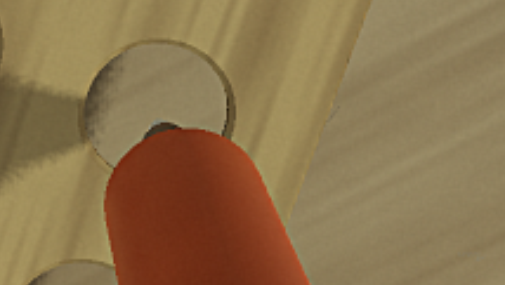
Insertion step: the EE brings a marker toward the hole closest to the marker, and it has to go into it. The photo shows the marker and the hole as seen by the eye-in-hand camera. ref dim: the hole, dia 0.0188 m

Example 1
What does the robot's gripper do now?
It's lined up and straight, so slide it straight in.
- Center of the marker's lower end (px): (159, 125)
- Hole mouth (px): (156, 114)
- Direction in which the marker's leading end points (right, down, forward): [0.04, -0.26, 0.97]
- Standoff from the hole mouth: 4.0 mm
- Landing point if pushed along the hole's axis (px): (156, 116)
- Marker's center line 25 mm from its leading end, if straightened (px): (178, 185)
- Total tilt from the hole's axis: 0°
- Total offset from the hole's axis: 0.2 mm
